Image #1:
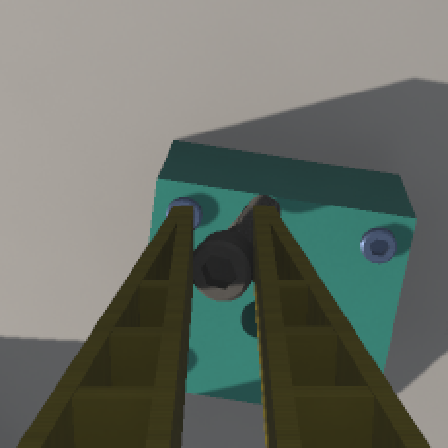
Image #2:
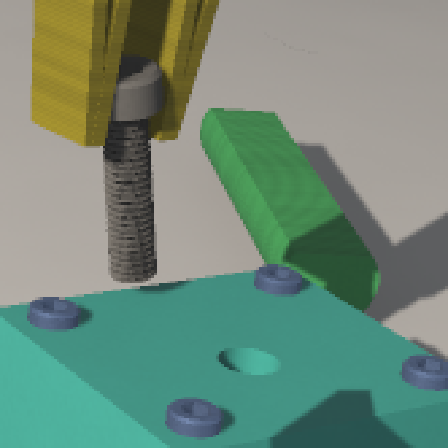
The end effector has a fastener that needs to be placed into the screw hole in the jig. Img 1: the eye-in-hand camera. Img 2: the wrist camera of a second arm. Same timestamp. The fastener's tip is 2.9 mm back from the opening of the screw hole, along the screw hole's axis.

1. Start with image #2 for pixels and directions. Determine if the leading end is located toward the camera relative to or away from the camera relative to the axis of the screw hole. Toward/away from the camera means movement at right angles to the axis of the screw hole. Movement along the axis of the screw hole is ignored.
away

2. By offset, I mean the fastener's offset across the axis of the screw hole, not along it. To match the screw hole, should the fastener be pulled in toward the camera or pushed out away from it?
Pulled in

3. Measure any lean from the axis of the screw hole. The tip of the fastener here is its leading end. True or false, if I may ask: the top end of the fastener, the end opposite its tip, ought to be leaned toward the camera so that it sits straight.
False

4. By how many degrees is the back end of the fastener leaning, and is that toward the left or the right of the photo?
8.7°, toward the left.

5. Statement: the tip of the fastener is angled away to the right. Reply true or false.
true
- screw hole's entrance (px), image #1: (261, 319)
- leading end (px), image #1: (264, 210)
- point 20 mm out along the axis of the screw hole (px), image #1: (257, 375)
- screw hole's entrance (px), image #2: (249, 361)
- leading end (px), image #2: (133, 272)
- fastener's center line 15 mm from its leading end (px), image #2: (127, 163)
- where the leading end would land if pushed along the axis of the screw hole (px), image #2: (130, 294)
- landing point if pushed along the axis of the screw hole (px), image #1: (265, 205)
